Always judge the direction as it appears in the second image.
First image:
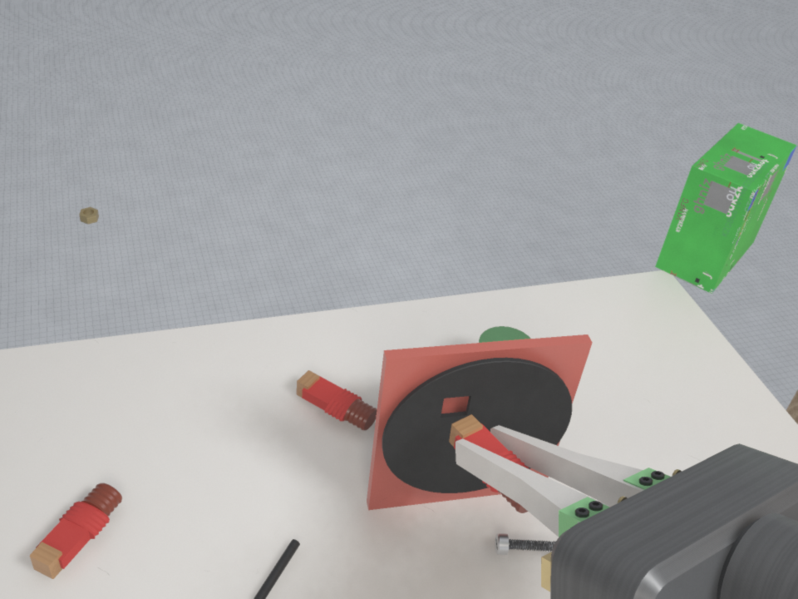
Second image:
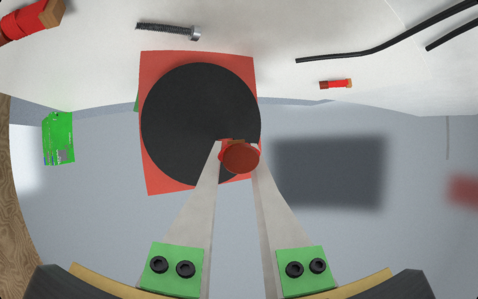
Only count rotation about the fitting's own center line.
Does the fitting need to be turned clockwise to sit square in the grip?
yes

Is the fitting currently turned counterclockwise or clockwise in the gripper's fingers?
counterclockwise
